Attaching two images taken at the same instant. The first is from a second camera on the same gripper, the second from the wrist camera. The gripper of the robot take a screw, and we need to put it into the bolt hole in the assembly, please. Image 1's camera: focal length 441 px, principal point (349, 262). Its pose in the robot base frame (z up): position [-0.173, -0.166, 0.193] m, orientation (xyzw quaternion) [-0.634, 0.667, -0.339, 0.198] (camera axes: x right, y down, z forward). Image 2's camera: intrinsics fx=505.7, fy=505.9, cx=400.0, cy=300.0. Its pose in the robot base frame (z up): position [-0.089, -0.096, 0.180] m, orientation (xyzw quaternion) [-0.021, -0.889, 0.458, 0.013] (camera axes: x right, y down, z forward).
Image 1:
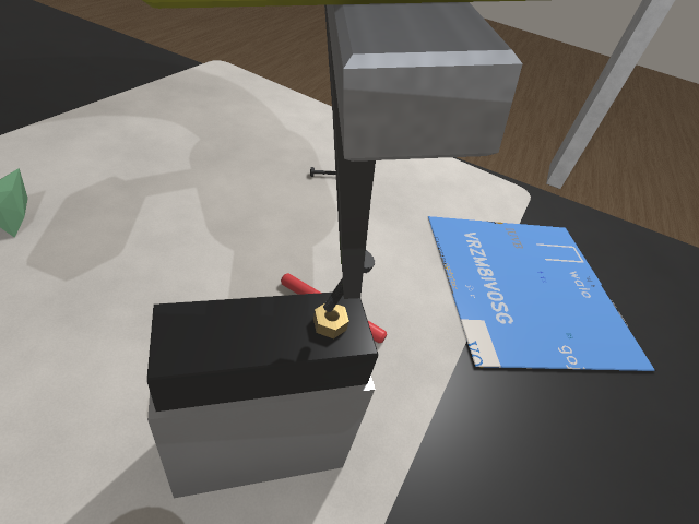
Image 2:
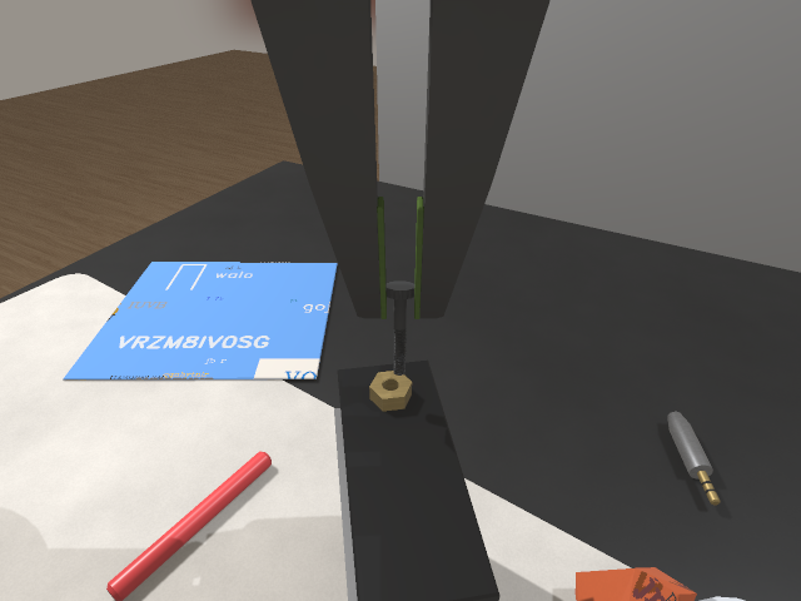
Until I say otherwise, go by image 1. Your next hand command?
Tilt the screw's top 16° left and 3° to the near side, pivoting on its bottom. Move the screw 1.6 mm right and 2.5 mm to the far side. Then slide it straight in.
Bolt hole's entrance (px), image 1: (331, 315)
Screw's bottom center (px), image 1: (327, 308)
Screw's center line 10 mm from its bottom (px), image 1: (342, 286)
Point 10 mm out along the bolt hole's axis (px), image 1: (336, 293)
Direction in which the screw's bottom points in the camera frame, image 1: [-0.43, 0.65, 0.62]
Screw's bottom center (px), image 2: (399, 372)
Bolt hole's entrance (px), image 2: (390, 384)
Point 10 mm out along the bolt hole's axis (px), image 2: (390, 354)
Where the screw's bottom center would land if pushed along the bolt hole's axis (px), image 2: (399, 390)
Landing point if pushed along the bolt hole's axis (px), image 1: (325, 320)

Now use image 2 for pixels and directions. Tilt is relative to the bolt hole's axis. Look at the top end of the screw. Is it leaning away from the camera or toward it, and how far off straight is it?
Away from the camera, 16 degrees

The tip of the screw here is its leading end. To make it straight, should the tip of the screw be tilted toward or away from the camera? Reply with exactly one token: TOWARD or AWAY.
AWAY
